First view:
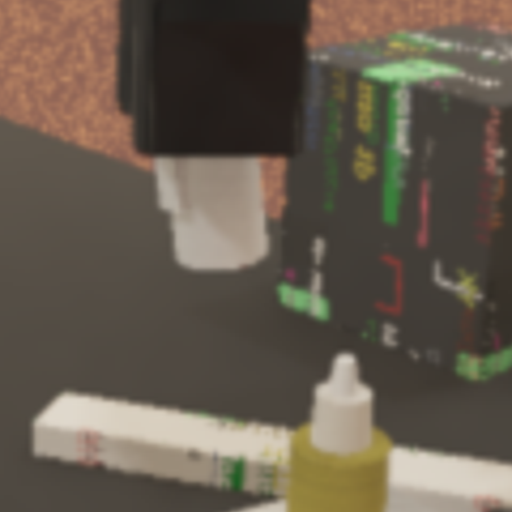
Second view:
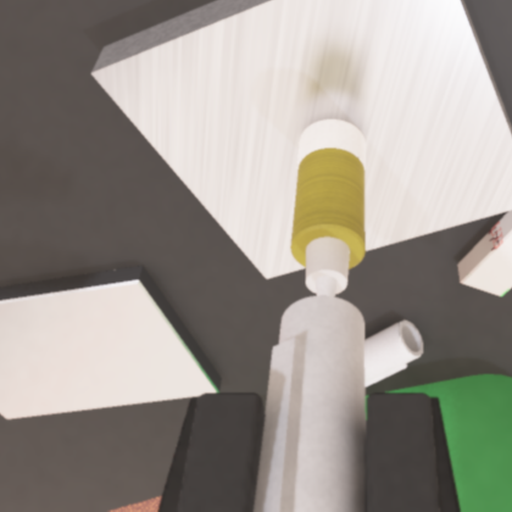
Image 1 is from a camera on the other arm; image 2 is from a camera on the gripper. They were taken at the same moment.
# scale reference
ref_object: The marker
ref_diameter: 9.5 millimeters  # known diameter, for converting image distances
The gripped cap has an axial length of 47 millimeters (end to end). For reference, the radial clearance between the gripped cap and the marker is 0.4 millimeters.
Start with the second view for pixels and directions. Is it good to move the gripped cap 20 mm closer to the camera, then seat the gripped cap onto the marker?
Not yet. That move goes the wrong way. Swing the gripped cap's back end 7° farther from the camera, pivoting on its leading end. Shift the gripped cap 20 mm farther from the camera. Then guide it straight on.
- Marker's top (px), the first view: (345, 359)
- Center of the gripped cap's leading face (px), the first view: (222, 254)
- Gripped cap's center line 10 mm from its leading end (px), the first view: (215, 191)
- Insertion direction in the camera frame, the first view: [0.01, 0.92, 0.39]
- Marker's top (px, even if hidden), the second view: (325, 305)
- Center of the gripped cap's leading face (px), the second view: (323, 323)
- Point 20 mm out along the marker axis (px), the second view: (321, 398)
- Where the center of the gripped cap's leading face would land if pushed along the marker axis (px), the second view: (326, 241)
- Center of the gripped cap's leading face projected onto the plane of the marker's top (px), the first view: (219, 362)
